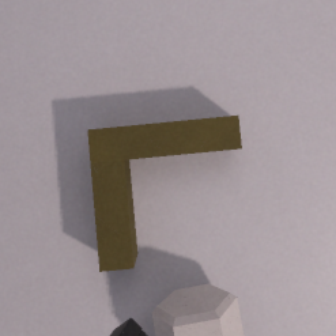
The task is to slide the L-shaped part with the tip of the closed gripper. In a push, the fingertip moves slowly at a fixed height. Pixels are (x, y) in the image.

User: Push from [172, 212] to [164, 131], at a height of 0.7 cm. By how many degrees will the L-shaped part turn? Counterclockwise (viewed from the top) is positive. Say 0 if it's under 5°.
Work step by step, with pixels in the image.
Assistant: In the image, it goes mostly up.
The center of mass is at [144, 168].
The push's line passes right of the center of mass.
Pushing up, right of the center of mass, turns it counterclockwise.
Answer: 16
